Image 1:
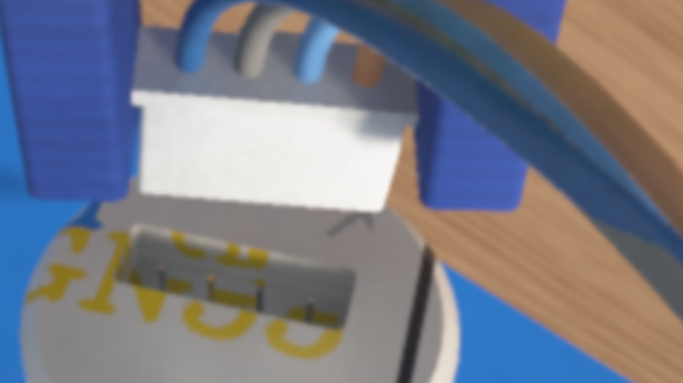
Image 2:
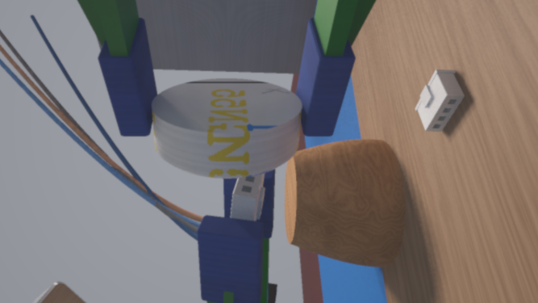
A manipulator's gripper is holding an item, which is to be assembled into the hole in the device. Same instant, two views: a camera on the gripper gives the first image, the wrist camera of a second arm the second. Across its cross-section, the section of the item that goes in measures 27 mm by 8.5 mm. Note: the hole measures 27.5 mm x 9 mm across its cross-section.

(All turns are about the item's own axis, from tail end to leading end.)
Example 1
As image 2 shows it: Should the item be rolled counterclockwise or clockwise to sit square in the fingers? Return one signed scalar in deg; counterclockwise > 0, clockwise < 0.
-0.3
